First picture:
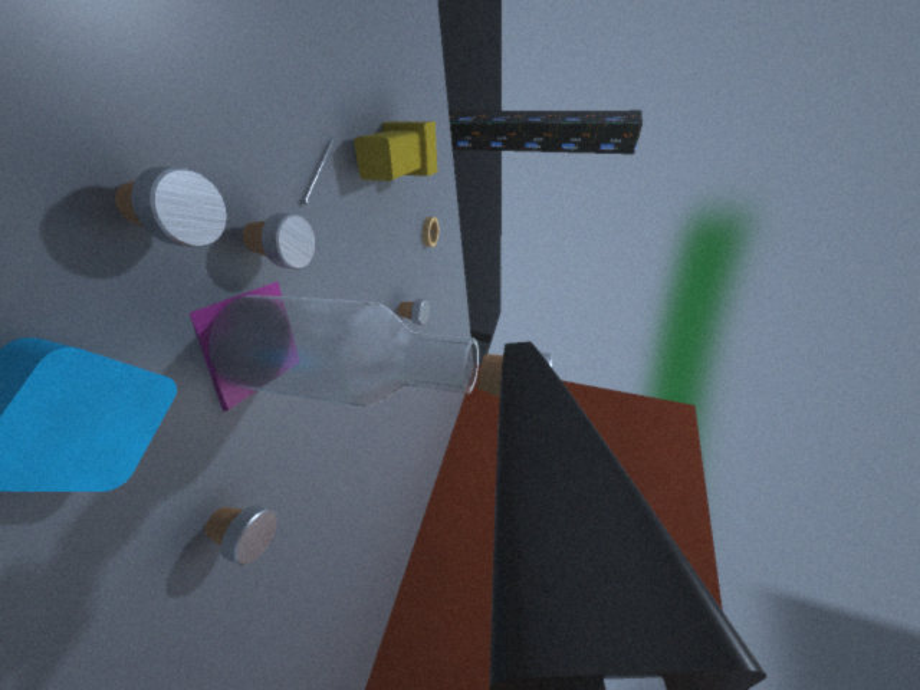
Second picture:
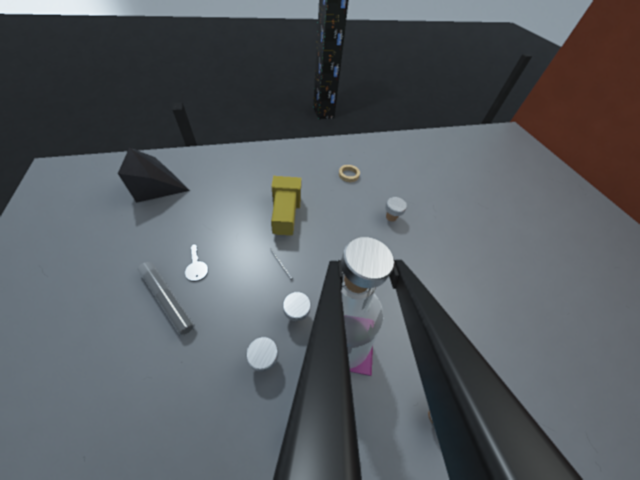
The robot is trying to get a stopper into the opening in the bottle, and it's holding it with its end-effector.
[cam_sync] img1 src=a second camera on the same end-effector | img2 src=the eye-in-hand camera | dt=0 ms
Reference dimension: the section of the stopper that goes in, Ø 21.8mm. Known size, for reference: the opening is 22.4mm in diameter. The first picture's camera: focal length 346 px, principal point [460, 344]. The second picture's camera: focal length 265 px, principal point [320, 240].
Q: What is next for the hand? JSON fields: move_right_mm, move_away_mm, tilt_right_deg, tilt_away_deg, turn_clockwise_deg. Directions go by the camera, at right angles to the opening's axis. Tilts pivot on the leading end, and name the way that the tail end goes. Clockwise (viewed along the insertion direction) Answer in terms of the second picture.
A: {"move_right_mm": 0.0, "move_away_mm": 4.5, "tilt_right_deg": -9, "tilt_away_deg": -2, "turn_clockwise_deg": 0}
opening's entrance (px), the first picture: [471, 365]
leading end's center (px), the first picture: [482, 371]
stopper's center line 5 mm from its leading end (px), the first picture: [492, 373]
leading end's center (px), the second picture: [356, 281]
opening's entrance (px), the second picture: [356, 280]
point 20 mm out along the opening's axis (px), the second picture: [359, 265]
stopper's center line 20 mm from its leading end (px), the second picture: [364, 266]
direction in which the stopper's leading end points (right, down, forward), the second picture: [-0.15, 0.60, 0.78]
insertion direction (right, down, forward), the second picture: [0.01, 0.61, 0.80]
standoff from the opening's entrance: 6 mm
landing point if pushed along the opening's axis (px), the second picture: [355, 286]
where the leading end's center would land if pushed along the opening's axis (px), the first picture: [469, 369]
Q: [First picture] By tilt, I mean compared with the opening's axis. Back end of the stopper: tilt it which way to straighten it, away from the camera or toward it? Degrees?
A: Toward the camera, 6°
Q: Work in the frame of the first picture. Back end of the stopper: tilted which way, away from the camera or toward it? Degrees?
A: Away from the camera, 6°
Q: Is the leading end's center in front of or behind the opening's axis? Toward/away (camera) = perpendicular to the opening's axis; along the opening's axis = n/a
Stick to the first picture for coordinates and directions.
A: in front
